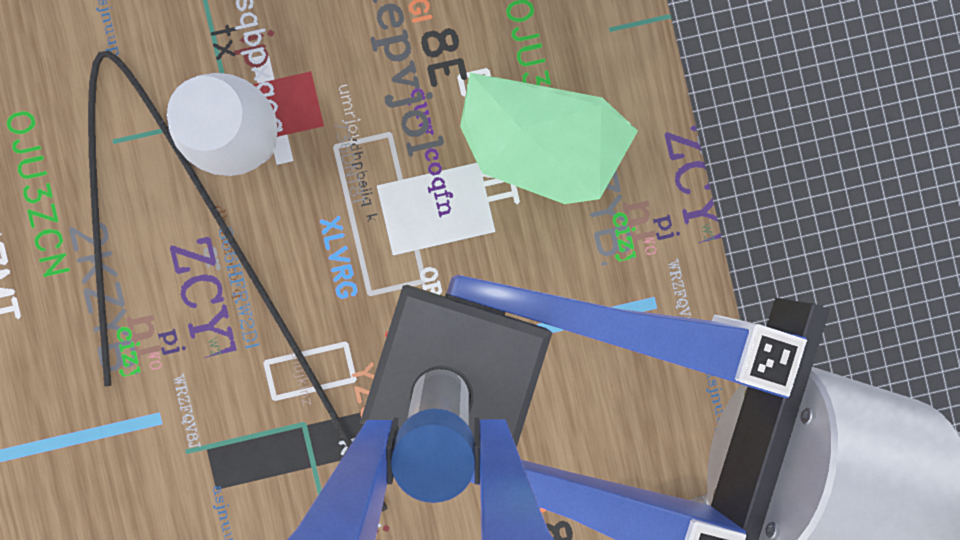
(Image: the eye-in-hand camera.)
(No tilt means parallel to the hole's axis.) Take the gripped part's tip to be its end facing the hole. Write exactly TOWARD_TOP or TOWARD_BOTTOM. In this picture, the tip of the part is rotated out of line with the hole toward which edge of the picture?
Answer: TOWARD_TOP

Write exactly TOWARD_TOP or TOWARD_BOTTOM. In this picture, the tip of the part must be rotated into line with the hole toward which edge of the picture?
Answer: TOWARD_BOTTOM

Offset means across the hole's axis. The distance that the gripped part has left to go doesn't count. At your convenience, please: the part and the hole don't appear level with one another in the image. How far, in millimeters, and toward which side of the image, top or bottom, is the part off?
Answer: Toward the top, 1.9 mm
